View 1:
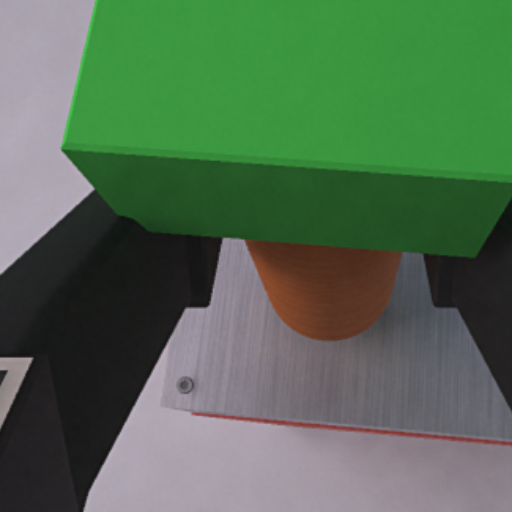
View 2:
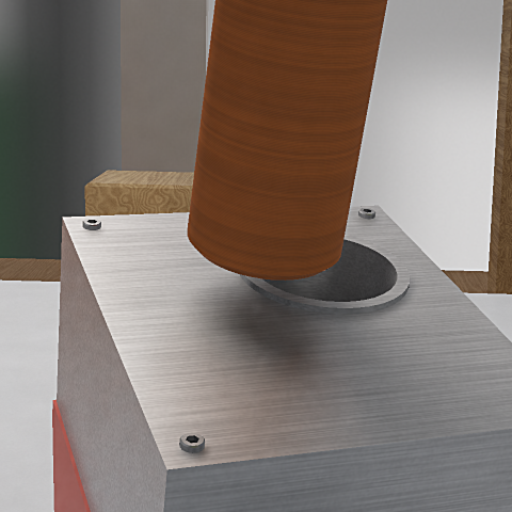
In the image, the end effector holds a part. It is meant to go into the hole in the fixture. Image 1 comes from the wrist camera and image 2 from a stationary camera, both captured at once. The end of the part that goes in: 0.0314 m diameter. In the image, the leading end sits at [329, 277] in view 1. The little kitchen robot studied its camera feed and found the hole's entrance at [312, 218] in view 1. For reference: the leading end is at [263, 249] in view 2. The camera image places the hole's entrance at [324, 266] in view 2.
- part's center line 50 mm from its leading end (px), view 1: [325, 217]
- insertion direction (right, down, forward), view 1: [0.02, 0.36, 0.93]
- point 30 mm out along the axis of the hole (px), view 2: [342, 135]
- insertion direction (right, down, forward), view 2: [-0.12, 0.90, 0.43]
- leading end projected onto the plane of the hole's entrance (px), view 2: [259, 284]
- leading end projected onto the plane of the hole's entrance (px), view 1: [329, 283]
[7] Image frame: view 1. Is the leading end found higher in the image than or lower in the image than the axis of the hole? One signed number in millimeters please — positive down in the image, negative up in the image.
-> 17.2
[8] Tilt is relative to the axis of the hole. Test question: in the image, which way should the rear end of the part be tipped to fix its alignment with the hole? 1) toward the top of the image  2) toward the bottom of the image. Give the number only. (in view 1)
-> 2
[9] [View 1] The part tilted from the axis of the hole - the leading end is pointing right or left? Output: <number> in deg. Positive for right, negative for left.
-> 0
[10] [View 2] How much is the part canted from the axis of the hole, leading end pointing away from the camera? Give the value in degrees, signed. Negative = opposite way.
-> -1
